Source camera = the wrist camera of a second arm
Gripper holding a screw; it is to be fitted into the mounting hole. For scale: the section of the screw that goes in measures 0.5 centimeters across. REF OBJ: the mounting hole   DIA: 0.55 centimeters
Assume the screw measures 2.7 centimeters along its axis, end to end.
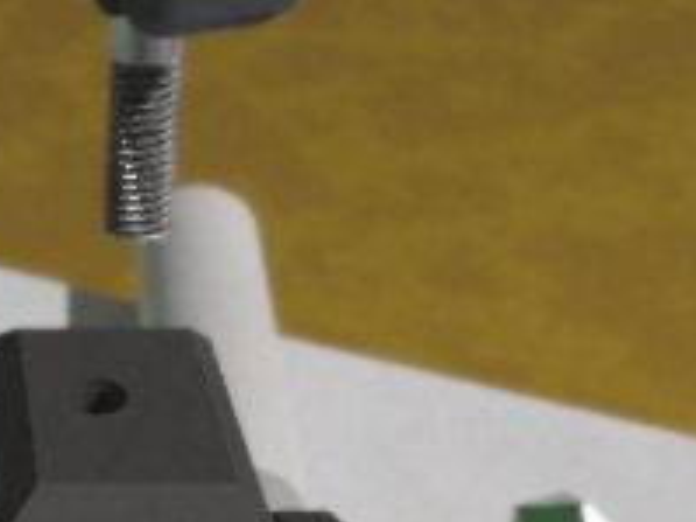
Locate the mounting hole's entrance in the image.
[93, 395]
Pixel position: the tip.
[137, 230]
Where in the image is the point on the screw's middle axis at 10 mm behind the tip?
[143, 93]
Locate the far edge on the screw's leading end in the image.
[137, 217]
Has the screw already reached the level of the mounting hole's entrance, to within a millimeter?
no
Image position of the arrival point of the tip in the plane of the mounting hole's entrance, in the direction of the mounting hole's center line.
[121, 423]
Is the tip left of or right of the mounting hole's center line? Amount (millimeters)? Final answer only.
right, 2 mm
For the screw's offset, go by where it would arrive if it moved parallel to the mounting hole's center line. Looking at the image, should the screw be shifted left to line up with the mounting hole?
Yes
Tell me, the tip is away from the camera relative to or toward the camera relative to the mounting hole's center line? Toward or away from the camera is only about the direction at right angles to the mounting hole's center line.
toward
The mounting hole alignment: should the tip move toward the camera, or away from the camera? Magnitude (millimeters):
away, 4 mm
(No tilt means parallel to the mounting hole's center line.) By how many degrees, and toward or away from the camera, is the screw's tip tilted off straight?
4.7 degrees, toward the camera.
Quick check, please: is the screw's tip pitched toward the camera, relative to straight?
Yes
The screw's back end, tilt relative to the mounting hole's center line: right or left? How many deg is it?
left, 1.9°
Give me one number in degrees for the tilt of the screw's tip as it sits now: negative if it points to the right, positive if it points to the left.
-1.9°
